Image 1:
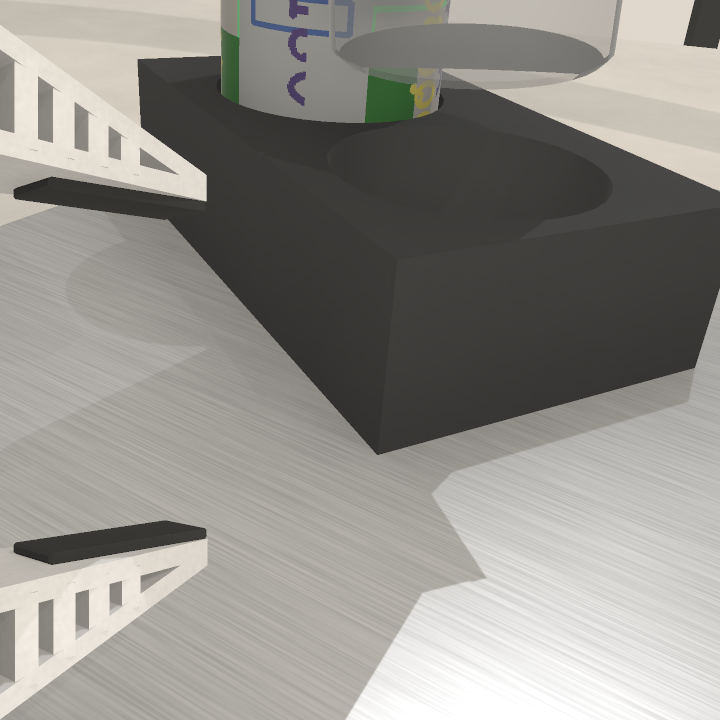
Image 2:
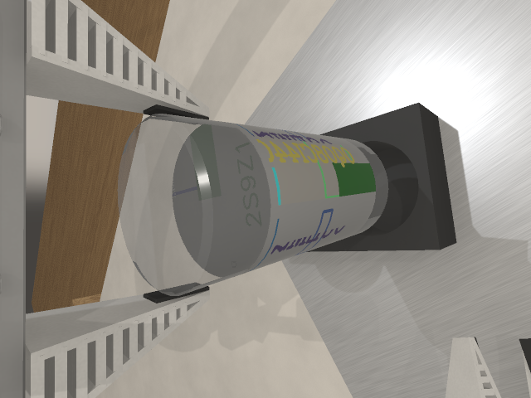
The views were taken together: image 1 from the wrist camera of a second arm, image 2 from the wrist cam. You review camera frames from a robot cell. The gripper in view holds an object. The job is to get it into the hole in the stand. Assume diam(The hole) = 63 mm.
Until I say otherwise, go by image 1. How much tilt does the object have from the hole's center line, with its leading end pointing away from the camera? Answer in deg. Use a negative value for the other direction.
3

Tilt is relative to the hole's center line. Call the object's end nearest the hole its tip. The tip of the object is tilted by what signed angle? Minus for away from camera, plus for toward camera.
-3°

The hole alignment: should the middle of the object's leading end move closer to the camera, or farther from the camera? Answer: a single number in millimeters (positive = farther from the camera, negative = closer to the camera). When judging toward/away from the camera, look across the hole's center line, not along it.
-5.7

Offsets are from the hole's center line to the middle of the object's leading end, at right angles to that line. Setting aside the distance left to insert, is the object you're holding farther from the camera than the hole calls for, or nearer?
Farther

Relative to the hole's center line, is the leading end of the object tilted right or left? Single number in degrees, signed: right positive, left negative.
4

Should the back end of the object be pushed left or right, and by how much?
Right, 4°

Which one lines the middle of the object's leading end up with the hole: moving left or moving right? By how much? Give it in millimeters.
3.2 mm right

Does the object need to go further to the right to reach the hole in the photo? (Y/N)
Y

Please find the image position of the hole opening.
(468,166)

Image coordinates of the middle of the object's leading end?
(469,52)

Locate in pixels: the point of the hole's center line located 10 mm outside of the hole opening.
(475,122)

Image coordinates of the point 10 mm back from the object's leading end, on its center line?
(472,3)

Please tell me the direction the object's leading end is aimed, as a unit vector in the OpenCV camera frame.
[0.00, 0.84, 0.54]

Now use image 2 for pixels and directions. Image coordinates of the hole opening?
(367,188)

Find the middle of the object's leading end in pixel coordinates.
(341,187)

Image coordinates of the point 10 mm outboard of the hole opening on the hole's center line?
(360,188)

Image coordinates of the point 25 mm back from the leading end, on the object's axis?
(319,190)

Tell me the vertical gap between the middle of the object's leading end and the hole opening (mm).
23.1

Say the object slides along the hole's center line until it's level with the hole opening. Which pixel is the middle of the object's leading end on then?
(358,188)

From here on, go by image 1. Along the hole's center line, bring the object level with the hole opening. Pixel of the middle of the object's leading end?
(455,157)
